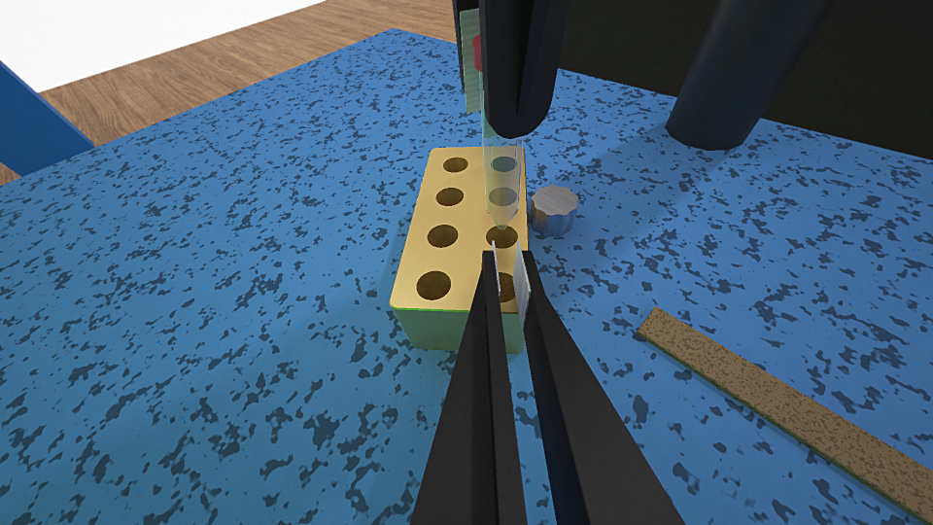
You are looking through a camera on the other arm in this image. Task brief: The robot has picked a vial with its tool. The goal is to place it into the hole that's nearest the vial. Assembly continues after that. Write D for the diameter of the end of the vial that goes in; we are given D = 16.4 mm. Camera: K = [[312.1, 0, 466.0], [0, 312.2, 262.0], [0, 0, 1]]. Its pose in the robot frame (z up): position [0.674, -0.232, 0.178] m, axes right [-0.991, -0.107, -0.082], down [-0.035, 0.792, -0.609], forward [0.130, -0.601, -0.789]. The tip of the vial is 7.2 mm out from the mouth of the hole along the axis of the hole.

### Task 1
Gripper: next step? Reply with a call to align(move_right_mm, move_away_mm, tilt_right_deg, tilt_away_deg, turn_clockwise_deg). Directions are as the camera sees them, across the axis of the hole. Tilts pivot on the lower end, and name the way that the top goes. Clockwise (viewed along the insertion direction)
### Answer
align(-0.1, 0.0, 0, 0, 0)
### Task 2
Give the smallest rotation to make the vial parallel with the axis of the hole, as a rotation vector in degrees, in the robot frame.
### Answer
[0, 0, 0]
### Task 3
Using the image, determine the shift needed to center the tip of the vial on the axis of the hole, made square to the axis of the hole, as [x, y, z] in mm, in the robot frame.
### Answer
[0.1, 0.0, 0.0]
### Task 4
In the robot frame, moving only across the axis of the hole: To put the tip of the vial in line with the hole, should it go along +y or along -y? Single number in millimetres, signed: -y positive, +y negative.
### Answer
0.0
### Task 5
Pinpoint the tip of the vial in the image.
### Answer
[502, 227]
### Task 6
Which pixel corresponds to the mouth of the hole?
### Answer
[501, 236]
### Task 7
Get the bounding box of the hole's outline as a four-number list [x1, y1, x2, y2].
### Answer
[485, 225, 517, 248]
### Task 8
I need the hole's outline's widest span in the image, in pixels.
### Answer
32 px
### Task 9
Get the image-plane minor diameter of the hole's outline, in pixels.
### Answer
24 px
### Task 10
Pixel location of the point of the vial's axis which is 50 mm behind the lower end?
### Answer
[502, 141]
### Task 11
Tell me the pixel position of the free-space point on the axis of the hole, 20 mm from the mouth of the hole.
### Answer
[502, 209]
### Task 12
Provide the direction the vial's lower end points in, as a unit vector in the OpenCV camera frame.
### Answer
[0.09, 0.61, 0.79]
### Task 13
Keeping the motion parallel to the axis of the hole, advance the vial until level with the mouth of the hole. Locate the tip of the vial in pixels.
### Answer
[502, 236]
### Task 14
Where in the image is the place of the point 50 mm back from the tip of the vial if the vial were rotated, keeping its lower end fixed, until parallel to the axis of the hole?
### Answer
[503, 141]
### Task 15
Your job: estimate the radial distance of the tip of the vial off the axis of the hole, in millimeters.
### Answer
0.1 mm
